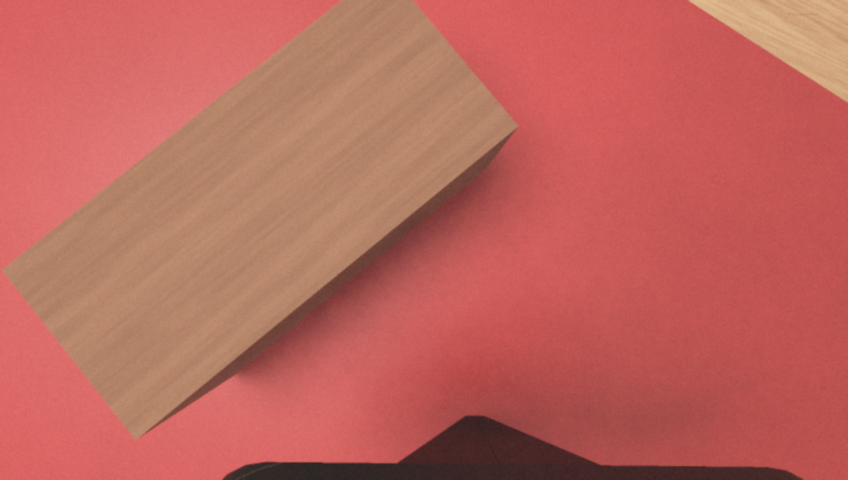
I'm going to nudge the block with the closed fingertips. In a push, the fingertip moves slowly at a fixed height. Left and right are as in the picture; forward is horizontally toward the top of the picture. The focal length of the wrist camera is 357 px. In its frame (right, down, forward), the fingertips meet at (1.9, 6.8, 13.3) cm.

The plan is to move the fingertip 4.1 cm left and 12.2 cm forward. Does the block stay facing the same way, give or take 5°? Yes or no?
No

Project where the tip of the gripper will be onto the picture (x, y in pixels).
(367, 98)

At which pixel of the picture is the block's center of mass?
(295, 208)

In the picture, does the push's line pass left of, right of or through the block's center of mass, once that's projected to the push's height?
Right of it

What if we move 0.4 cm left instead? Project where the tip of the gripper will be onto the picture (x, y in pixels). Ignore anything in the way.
(463, 421)
